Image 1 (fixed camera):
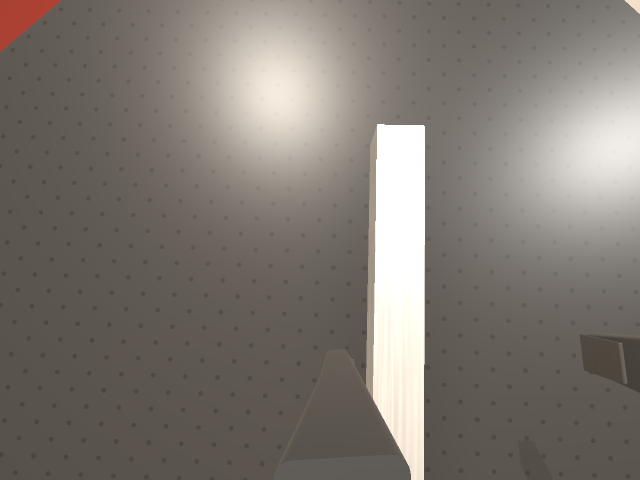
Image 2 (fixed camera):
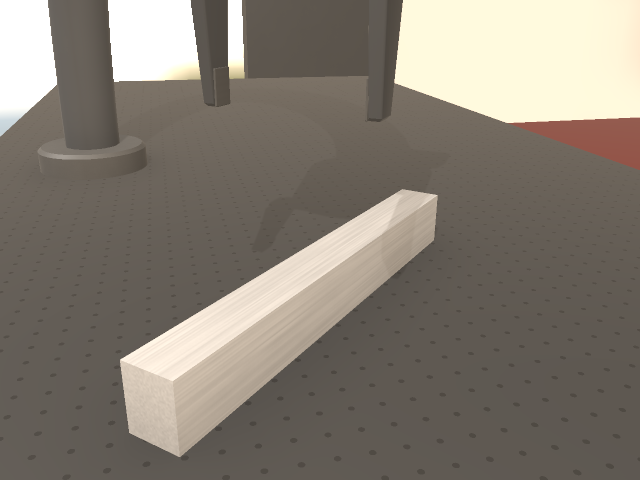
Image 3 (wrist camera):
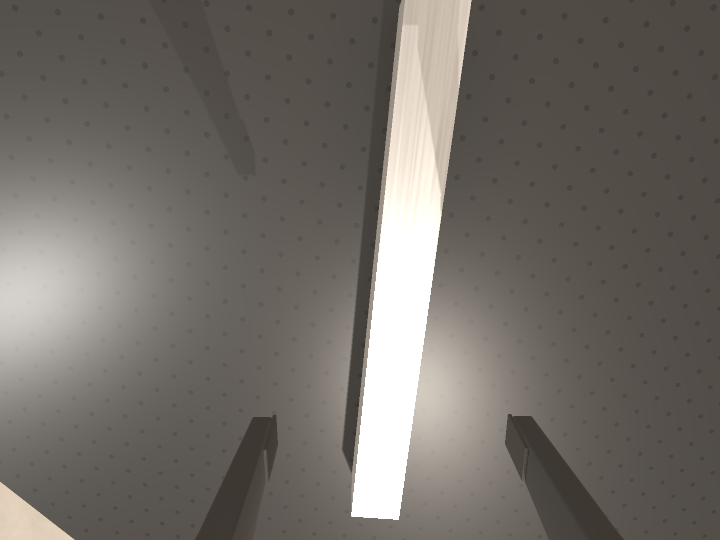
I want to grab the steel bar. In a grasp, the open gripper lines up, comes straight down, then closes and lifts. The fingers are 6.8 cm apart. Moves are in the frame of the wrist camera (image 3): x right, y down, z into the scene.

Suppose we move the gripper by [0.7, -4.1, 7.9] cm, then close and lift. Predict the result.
It's held firmly, and lifts cleanly.

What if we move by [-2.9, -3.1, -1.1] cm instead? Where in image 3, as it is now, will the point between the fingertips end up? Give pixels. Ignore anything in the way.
[288, 329]

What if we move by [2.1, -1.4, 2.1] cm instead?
[449, 367]
